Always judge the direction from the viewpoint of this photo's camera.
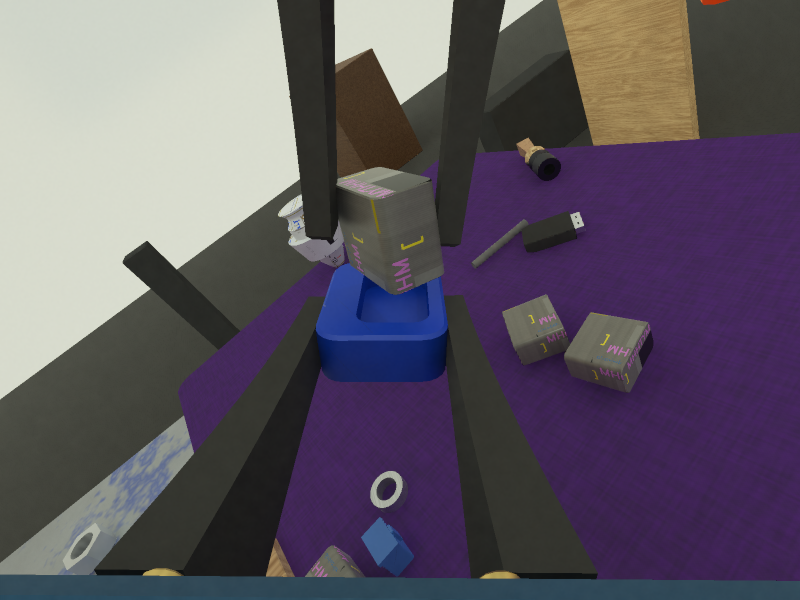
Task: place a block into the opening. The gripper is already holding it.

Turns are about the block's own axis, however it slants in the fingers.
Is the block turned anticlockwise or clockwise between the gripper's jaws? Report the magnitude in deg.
31 degrees anticlockwise
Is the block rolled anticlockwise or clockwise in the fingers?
anticlockwise
